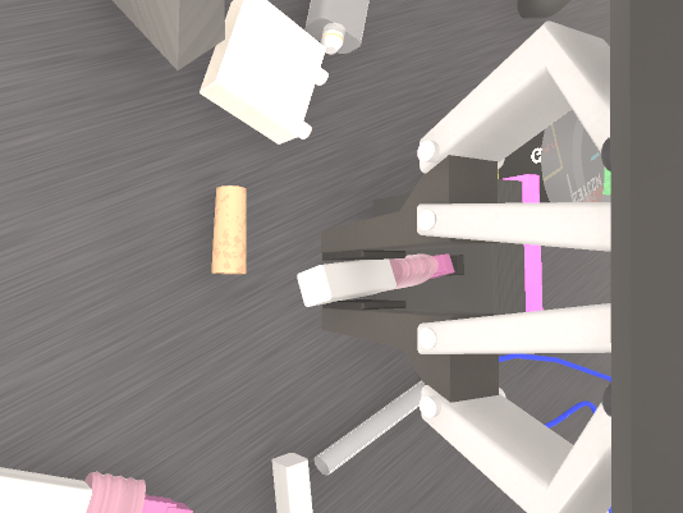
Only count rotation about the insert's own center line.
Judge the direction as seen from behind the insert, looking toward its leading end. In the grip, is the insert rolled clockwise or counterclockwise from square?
counterclockwise
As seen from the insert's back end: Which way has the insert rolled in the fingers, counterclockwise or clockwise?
counterclockwise
